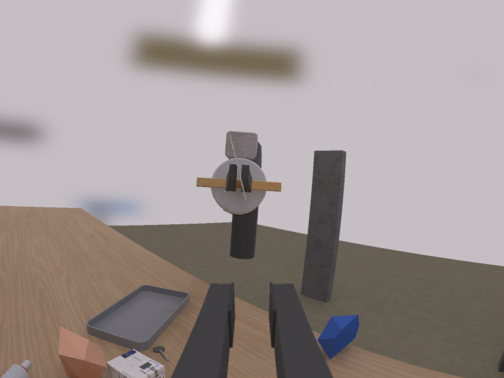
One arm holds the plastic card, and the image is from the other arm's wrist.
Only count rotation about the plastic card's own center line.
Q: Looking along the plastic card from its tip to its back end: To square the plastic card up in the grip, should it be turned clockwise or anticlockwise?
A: clockwise
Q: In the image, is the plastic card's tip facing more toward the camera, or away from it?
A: toward
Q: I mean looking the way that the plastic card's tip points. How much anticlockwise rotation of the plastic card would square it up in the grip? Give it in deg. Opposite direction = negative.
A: 17
